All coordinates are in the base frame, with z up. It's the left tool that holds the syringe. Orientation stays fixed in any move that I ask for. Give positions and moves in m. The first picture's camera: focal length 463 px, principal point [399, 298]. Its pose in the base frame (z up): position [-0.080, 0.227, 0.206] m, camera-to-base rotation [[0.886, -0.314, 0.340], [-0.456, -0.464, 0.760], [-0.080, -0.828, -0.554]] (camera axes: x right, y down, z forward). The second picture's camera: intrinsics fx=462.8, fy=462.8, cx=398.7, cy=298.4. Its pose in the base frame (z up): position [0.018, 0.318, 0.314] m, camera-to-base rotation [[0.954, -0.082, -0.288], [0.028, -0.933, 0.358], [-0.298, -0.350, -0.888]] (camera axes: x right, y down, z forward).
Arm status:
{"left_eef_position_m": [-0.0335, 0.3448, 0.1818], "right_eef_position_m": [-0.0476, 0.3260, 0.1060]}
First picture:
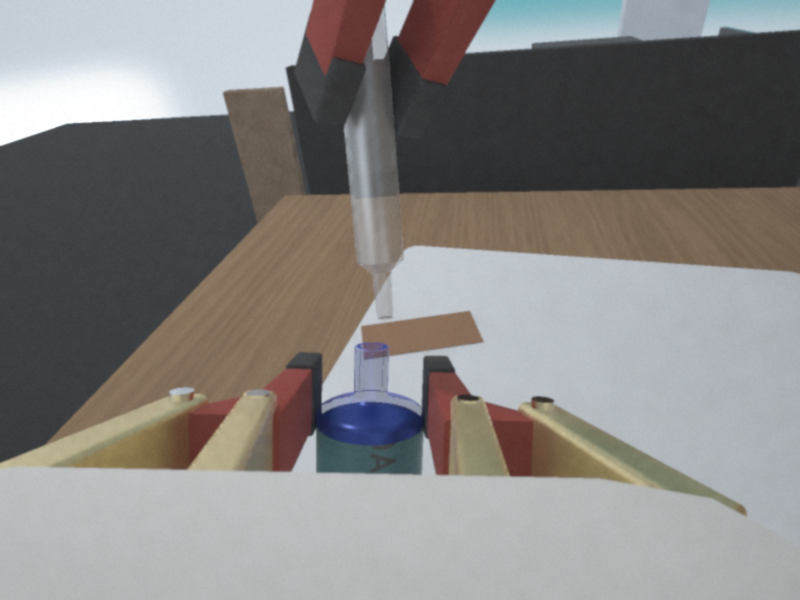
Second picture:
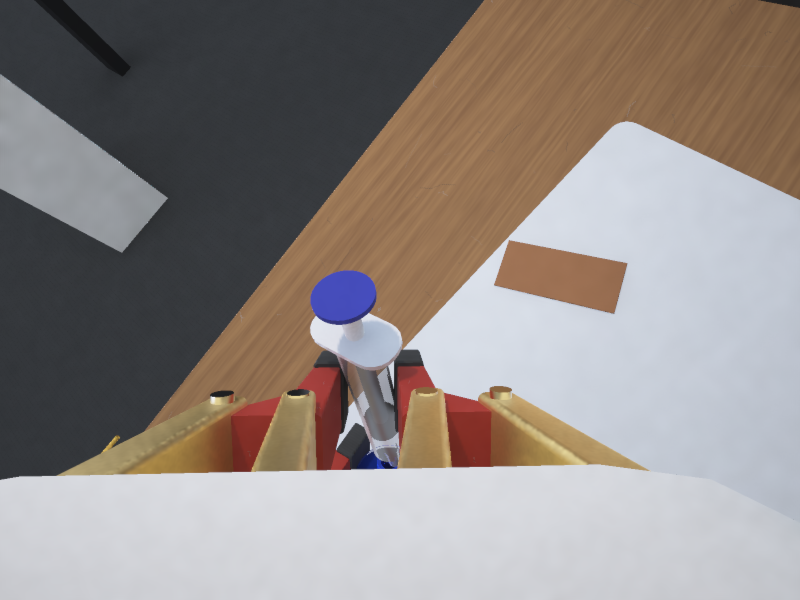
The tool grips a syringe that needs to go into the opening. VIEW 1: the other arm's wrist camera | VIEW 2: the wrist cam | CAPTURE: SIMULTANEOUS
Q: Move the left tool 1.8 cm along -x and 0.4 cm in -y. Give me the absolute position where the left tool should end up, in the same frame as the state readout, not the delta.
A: [-0.0515, 0.3408, 0.1818]
